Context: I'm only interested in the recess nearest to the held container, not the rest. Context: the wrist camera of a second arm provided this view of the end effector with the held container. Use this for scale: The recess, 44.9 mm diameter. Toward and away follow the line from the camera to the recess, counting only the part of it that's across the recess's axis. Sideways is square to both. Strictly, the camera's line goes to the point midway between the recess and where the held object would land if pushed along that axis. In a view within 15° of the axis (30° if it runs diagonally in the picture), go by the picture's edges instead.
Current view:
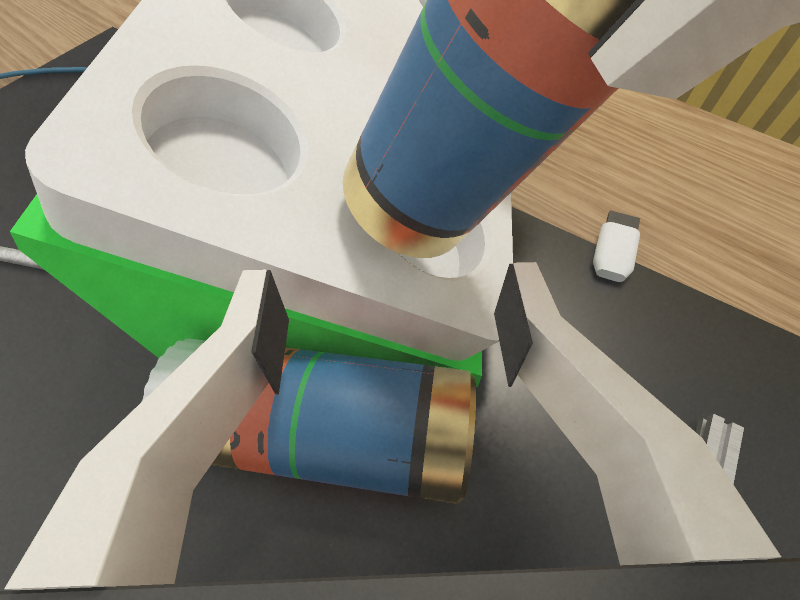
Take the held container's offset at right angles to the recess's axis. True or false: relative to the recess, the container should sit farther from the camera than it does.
True
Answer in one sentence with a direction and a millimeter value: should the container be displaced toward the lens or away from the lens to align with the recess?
It should be displaced 15.1 mm away from the lens.
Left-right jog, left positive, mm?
-11.6 mm
